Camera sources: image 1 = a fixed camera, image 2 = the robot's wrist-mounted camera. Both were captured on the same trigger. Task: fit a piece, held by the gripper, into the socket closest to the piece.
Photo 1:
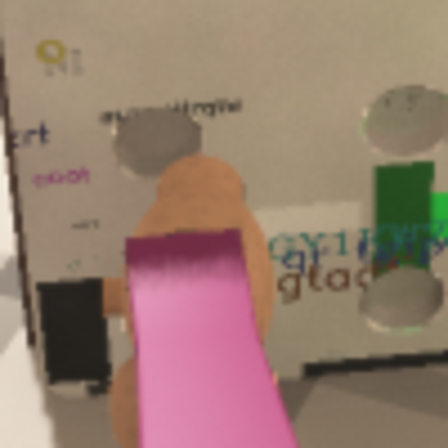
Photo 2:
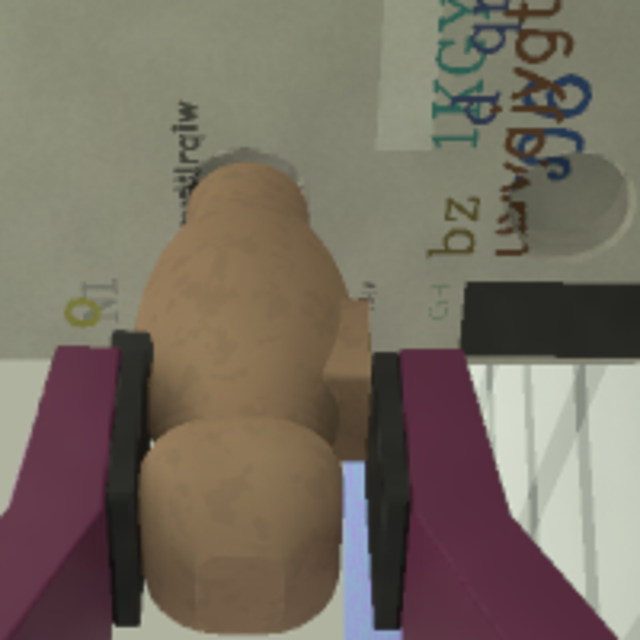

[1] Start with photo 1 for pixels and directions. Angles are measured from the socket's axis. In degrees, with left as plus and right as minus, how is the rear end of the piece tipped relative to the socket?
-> +6°

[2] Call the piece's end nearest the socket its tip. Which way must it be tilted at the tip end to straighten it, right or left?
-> left

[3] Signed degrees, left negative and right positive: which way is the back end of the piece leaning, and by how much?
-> -6°

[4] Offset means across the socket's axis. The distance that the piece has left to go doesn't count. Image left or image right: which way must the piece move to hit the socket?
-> Image left

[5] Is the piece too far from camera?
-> Yes

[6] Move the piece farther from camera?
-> No

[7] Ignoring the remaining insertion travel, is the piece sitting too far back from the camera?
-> Yes.
